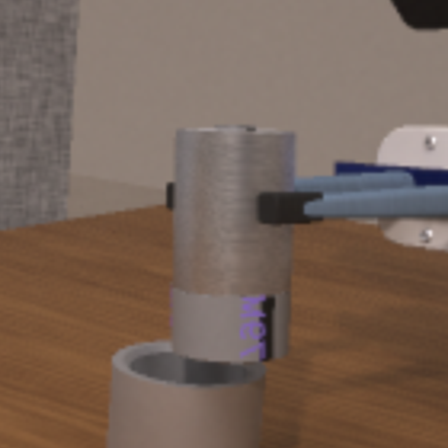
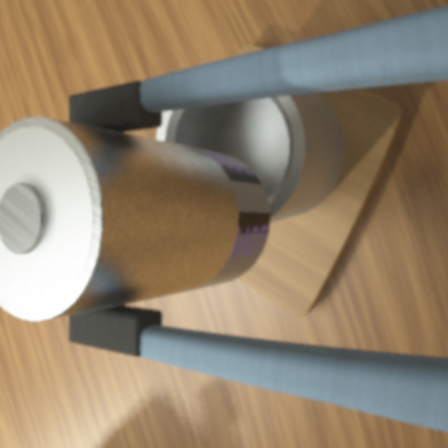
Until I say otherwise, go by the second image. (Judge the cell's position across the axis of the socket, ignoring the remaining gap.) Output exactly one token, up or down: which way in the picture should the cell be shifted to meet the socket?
up

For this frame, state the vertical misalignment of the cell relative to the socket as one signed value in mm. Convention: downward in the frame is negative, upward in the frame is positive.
-18 mm

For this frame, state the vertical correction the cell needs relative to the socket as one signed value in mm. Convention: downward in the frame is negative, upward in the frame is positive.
+18 mm

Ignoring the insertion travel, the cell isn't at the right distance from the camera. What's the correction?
Bring it closer to the camera.

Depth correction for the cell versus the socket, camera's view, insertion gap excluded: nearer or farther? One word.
nearer

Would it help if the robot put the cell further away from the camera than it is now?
No

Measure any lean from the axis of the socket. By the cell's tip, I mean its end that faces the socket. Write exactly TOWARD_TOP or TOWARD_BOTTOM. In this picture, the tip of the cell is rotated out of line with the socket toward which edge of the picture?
TOWARD_BOTTOM

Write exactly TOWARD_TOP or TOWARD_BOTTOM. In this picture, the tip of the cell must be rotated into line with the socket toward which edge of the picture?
TOWARD_TOP
